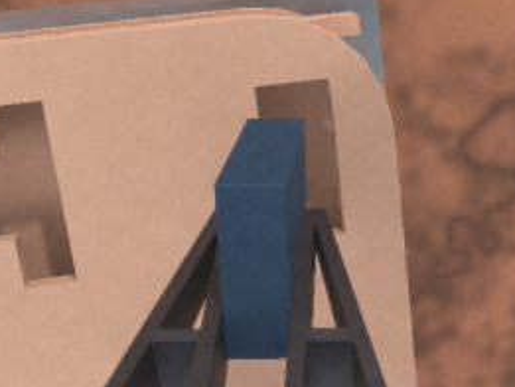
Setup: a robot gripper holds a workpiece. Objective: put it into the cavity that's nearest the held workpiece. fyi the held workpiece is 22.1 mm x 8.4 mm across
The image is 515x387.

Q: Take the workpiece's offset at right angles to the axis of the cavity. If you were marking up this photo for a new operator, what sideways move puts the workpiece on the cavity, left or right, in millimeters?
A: Right, 4.2 mm
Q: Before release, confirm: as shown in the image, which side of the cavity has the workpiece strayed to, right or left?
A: Left
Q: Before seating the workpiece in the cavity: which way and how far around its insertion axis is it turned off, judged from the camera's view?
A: clockwise 5°
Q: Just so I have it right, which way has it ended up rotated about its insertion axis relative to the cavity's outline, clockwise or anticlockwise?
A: Clockwise
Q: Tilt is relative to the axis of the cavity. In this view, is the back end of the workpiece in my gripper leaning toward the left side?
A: Yes
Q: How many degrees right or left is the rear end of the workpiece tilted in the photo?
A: 9° left.
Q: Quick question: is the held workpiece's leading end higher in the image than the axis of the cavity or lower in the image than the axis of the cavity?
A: Lower
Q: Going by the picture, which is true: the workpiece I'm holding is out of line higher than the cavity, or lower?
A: lower
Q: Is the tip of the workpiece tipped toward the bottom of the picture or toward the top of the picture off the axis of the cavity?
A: Up
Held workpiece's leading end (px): (278, 190)
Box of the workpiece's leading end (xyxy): [247, 118, 308, 259]
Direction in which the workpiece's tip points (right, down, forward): [-0.03, -0.32, 0.95]
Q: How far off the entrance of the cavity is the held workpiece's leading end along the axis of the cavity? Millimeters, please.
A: Can't tell exactly when looking along the axis: roughly 2 to 19 mm. A look from the side would help.
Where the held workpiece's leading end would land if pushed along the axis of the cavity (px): (275, 178)
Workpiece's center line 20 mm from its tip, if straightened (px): (290, 228)
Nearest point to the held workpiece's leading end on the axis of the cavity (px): (306, 173)
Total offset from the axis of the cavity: 4.9 mm
